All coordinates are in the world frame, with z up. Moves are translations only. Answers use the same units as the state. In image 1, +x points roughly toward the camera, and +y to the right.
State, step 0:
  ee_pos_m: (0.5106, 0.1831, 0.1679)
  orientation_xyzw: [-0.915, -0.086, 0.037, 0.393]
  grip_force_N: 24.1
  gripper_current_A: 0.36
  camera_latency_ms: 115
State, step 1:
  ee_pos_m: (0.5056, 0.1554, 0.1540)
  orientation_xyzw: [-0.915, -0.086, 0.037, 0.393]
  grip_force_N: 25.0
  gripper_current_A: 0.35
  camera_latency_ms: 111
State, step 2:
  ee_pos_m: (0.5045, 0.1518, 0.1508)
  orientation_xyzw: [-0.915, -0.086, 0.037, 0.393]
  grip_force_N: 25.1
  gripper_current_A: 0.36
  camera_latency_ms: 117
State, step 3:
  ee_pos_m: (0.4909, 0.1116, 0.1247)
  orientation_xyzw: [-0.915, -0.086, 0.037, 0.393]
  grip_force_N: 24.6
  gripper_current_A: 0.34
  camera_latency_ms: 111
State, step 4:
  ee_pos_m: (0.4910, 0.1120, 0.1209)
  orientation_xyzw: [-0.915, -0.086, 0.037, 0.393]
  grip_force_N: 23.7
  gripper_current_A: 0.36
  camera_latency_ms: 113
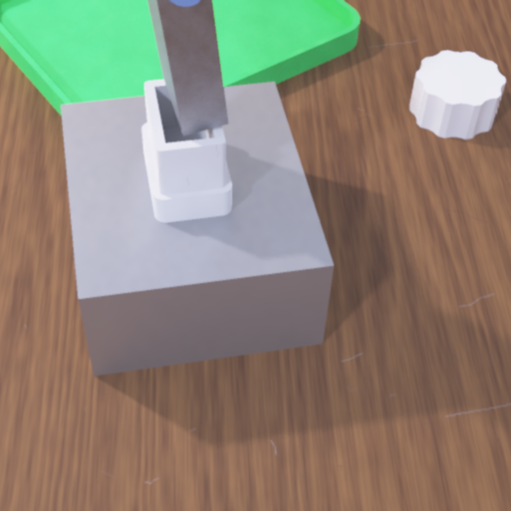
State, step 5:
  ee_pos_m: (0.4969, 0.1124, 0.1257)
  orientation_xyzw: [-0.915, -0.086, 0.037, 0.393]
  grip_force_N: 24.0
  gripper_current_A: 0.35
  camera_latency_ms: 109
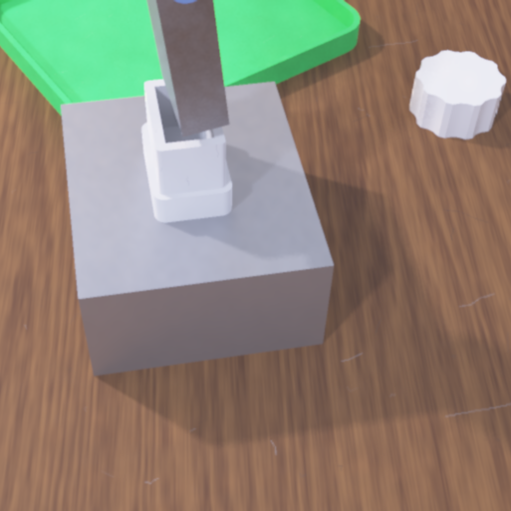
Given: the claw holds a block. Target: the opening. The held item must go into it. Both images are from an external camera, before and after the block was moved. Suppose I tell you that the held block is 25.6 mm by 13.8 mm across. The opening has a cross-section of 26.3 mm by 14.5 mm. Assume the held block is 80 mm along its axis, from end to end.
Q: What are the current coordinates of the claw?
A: (0.4969, 0.1124, 0.1257)
